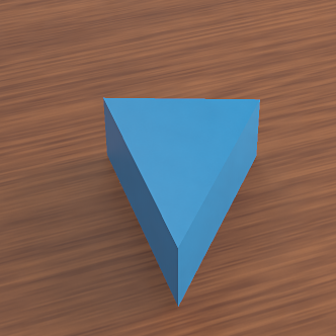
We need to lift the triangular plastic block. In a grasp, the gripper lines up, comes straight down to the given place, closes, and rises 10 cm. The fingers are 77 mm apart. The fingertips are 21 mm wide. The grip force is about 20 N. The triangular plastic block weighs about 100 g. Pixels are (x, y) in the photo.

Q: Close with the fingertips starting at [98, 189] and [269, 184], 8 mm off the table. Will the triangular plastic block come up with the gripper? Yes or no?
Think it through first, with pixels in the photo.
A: Way in: clear.
The fingers overlap it by 26 mm from their tips.
Width at the pads: 55 mm
Once gripped, the pads press on it about 20° from head-on.
Weight: about 100 g
Center of mass: [180, 172], 1 mm horizontally from the middle of where it's gripped
The pads can hold that.
Answer: Yes
